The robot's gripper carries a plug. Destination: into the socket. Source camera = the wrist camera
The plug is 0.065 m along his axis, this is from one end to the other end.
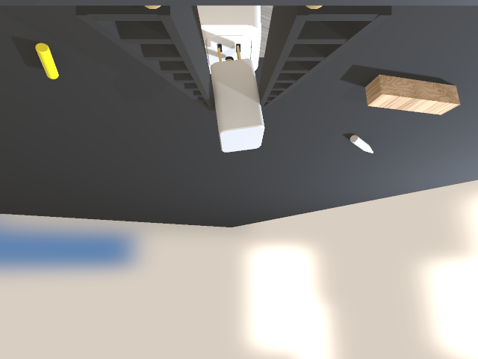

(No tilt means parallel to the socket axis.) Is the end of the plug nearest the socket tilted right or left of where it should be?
left
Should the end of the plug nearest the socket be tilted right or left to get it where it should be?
right
